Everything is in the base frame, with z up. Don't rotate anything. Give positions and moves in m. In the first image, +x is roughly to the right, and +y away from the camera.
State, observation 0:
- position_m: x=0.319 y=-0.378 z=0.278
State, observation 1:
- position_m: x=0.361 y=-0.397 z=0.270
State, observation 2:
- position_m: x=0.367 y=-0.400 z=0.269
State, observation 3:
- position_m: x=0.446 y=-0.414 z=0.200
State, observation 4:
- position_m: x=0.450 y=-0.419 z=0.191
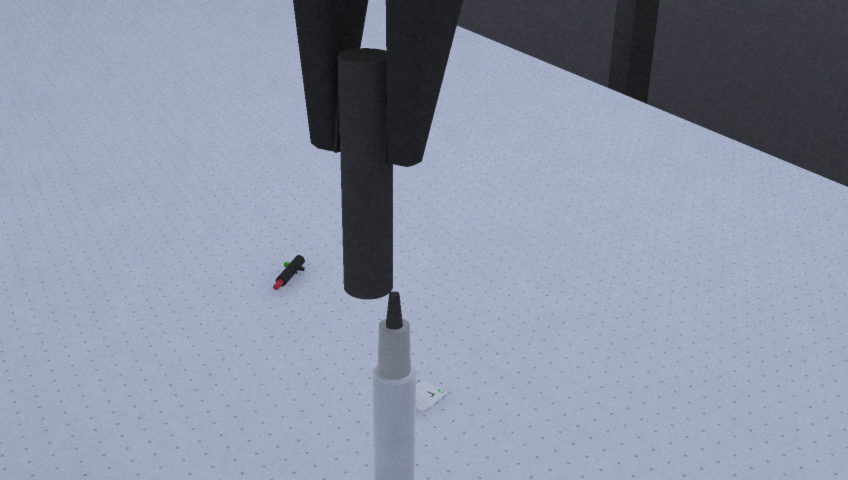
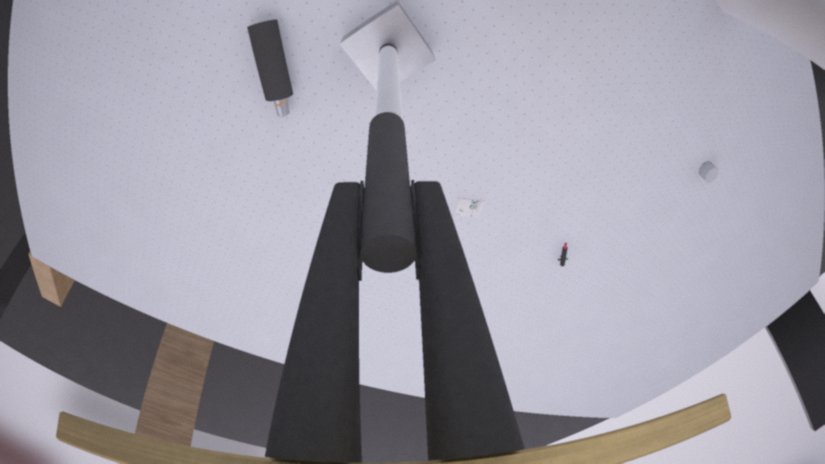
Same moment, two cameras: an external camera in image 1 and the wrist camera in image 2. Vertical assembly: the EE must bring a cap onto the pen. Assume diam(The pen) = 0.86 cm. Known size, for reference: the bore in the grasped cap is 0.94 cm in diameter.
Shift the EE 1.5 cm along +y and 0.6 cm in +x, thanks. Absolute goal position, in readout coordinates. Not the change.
x=0.456 y=-0.404 z=0.191
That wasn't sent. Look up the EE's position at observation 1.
x=0.361 y=-0.397 z=0.270
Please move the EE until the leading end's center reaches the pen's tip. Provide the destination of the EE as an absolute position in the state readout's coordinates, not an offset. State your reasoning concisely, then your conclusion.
Now at x=0.450 y=-0.419 z=0.191
Move by x=0.007 y=0.011 z=-0.008
x: 0.450 + 0.007 = 0.457
y: -0.419 + 0.011 = -0.408
z: 0.191 - 0.008 = 0.183
Answer: x=0.457 y=-0.408 z=0.183
